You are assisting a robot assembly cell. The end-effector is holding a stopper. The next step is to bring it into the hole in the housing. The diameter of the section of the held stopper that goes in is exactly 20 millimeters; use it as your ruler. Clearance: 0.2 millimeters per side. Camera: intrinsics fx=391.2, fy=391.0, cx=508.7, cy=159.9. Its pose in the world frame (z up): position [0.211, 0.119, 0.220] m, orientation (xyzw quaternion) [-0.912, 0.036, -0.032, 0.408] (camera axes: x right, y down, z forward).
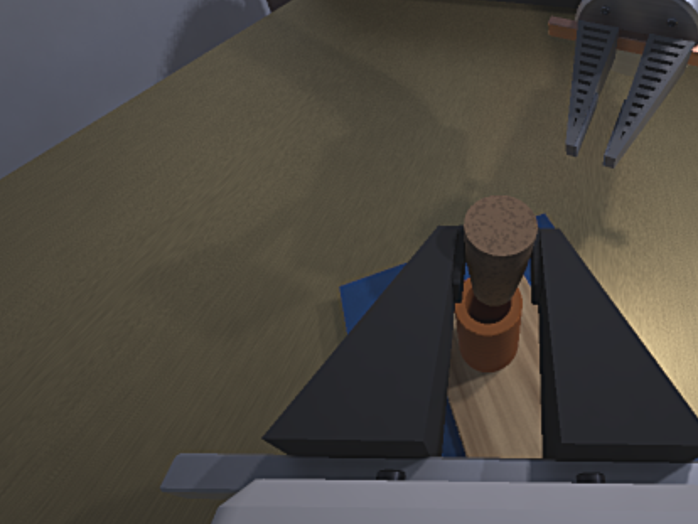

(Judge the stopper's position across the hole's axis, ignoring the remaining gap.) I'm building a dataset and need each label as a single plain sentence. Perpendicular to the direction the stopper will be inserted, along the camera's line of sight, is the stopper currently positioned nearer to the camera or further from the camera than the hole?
It is positioned nearer to the camera.
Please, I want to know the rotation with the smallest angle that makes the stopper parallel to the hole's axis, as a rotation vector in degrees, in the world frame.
[-4, -3, 0]
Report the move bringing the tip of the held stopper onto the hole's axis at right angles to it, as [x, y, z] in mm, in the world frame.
[-1.6, 12.6, 0.0]
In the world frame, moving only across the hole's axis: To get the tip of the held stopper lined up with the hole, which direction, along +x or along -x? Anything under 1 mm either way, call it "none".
-x
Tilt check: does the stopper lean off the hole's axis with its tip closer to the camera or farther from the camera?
Farther
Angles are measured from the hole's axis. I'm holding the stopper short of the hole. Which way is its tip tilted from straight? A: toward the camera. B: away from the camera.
B
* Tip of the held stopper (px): [494, 284]
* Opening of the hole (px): [488, 301]
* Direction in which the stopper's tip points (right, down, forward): [-0.08, 0.70, 0.70]
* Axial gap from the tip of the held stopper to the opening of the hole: 34.7 mm
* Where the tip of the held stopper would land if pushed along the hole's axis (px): [493, 329]
